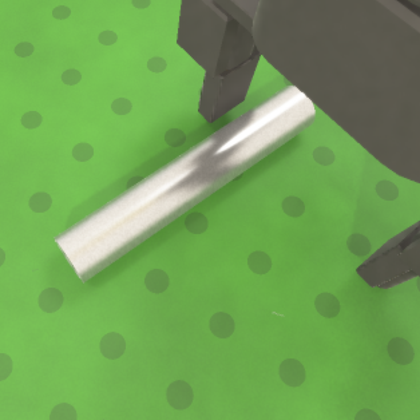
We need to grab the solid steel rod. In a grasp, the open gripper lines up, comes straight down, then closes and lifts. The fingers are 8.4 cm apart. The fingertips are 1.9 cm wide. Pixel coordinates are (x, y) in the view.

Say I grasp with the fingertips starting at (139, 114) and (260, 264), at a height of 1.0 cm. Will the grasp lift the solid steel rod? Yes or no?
Yes
